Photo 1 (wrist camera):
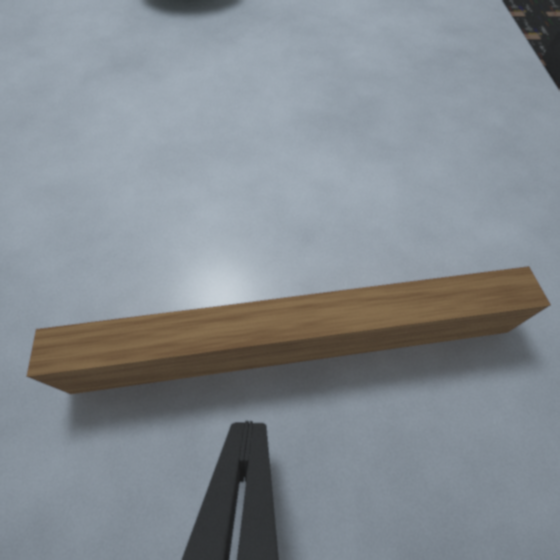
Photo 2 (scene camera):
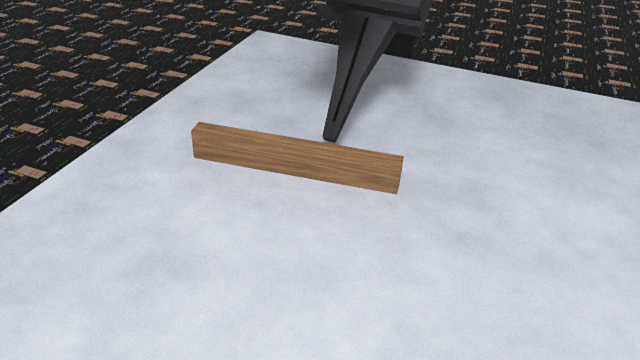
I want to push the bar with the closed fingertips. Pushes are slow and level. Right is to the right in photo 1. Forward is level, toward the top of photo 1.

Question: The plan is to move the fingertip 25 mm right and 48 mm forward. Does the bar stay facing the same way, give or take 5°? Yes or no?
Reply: Yes

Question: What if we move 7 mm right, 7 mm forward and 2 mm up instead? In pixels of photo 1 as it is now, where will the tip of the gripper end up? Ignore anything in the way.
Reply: (271, 408)

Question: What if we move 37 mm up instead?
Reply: (238, 413)
